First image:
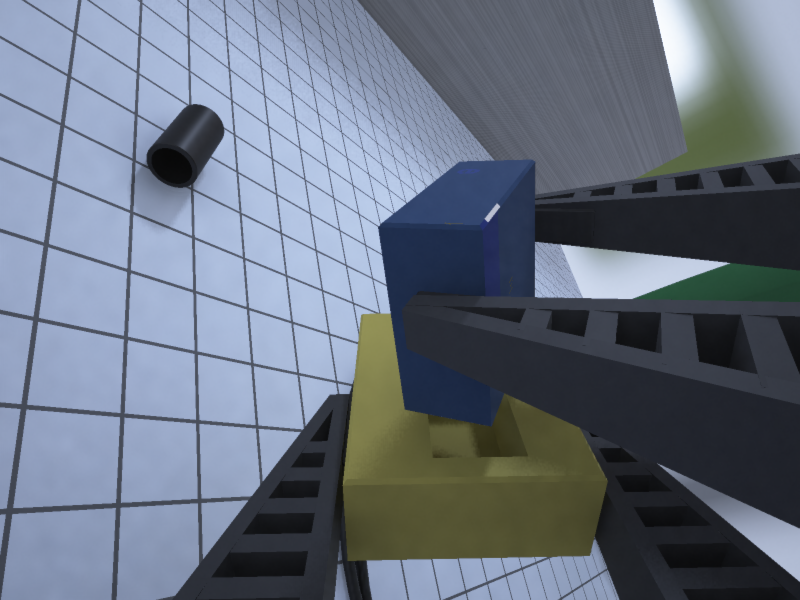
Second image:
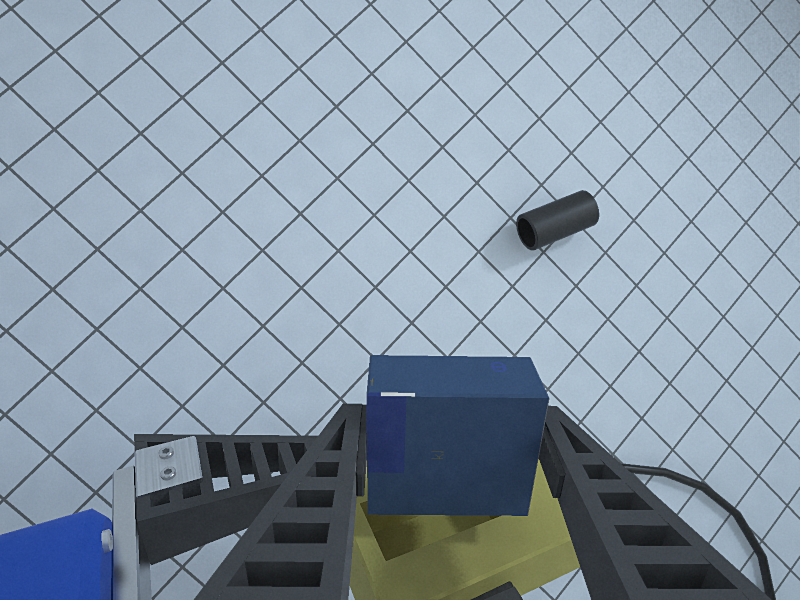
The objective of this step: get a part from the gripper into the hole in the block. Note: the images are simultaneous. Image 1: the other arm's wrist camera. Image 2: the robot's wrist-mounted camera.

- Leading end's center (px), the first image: [477, 358]
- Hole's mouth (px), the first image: [465, 391]
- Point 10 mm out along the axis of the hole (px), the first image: [467, 352]
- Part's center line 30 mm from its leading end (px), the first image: [469, 224]
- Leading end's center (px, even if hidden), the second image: [444, 491]
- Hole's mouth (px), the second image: [440, 506]
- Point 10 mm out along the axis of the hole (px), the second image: [445, 482]
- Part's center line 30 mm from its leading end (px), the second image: [452, 398]
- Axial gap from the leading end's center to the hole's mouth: 9 mm
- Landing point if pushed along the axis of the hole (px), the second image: [440, 513]
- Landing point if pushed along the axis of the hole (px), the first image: [474, 394]
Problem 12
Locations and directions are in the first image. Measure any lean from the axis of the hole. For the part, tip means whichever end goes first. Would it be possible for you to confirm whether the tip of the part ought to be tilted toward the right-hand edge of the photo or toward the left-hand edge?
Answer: It ought to be tilted toward the left-hand edge.
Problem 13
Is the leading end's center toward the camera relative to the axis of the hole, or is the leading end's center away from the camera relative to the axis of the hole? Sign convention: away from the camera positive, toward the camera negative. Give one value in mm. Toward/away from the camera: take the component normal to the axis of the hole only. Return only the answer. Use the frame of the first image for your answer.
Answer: -1
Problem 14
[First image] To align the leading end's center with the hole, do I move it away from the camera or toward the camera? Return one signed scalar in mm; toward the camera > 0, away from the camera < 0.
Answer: -1
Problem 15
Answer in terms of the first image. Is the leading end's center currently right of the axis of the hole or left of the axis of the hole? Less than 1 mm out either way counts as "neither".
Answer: Right
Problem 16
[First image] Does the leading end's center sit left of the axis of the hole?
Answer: No
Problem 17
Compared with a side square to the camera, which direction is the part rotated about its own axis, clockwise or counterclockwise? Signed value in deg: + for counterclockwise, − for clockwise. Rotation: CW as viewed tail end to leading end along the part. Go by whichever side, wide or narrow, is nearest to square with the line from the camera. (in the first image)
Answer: -18
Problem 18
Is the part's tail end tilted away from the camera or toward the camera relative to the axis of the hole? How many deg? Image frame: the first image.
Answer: Toward, 3 degrees
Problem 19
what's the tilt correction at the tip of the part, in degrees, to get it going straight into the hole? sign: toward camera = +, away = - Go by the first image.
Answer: +3°
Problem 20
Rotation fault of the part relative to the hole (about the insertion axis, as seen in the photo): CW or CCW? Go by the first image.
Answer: CW
